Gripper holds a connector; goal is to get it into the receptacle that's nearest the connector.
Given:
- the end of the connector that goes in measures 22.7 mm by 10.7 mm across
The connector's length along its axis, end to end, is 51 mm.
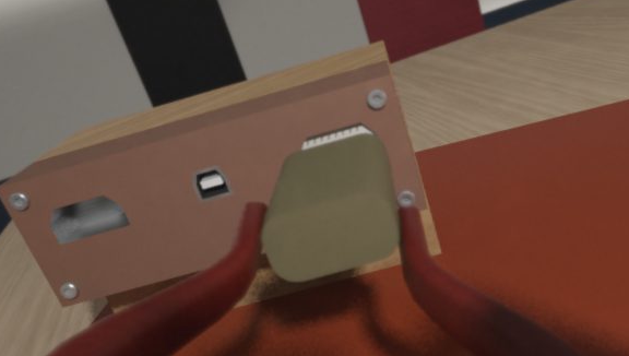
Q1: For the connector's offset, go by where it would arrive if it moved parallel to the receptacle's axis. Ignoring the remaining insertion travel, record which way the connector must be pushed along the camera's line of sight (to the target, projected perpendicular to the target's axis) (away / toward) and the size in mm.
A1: Away, 4 mm
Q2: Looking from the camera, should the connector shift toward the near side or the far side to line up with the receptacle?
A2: Far side
